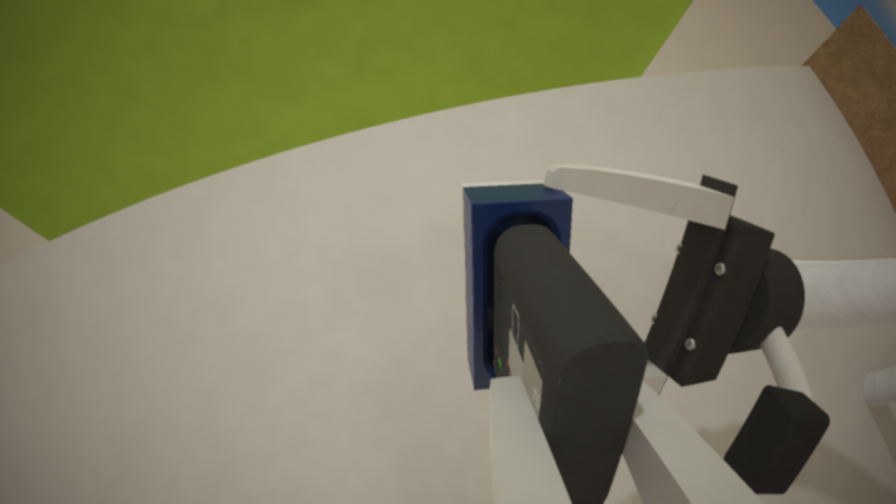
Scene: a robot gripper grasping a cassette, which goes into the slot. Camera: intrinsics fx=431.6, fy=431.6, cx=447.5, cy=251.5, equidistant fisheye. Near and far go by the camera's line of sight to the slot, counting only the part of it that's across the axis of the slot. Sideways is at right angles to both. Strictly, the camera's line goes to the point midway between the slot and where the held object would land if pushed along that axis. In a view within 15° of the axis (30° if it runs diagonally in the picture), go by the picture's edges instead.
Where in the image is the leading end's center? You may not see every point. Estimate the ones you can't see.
(523, 308)
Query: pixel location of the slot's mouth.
(520, 304)
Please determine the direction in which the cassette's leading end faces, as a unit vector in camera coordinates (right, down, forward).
[-0.07, -0.37, 0.93]
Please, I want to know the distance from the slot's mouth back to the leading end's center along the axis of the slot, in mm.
1.5
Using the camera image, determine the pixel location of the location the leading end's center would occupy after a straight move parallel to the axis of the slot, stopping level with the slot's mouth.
(522, 306)
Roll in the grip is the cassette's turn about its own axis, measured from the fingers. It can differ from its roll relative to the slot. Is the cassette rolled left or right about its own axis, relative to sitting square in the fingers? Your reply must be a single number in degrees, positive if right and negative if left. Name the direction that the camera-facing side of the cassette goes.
0
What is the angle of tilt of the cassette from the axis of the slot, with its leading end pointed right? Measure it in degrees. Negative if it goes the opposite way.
0
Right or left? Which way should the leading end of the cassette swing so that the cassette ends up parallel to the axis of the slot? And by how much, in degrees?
0 degrees
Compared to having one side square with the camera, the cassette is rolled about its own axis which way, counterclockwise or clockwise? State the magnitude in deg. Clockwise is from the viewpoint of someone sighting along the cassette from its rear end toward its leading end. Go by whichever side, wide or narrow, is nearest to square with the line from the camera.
23 degrees clockwise
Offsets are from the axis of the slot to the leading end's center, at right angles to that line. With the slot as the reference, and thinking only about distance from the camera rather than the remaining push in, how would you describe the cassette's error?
Further from the camera than the target
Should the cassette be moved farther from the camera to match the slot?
No
